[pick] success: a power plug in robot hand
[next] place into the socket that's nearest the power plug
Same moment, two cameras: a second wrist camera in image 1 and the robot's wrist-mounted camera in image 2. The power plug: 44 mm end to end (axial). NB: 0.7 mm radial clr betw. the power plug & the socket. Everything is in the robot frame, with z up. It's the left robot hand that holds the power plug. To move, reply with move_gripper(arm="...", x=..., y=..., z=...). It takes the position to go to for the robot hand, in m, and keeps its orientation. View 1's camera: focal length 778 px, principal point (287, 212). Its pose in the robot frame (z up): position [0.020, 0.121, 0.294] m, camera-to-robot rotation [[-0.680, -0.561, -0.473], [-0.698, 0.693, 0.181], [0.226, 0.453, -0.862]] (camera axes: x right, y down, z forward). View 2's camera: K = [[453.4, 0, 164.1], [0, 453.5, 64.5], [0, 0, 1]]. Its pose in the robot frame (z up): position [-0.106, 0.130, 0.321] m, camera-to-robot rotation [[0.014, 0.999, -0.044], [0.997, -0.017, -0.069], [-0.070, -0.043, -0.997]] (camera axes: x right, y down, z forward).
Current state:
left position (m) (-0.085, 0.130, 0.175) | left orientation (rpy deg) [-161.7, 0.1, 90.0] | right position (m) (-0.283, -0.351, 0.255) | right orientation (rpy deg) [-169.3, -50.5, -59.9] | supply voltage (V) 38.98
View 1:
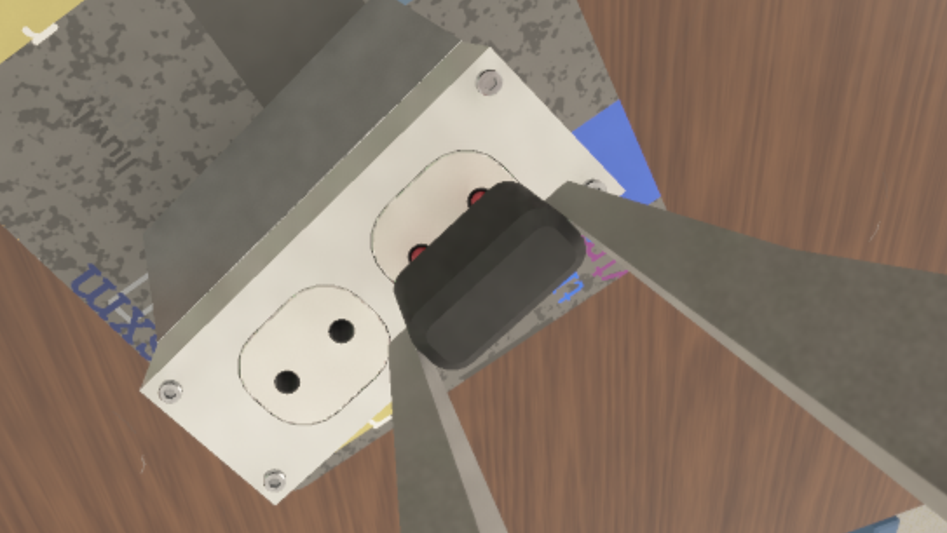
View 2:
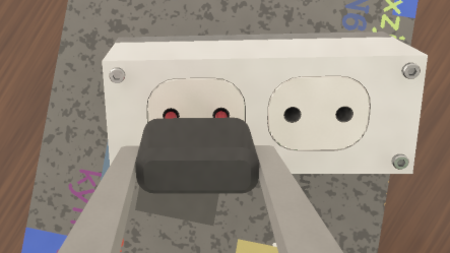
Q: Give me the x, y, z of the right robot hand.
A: (-0.283, -0.351, 0.255)
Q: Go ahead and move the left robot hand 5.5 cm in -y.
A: move_gripper(arm="left", x=-0.085, y=0.075, z=0.175)
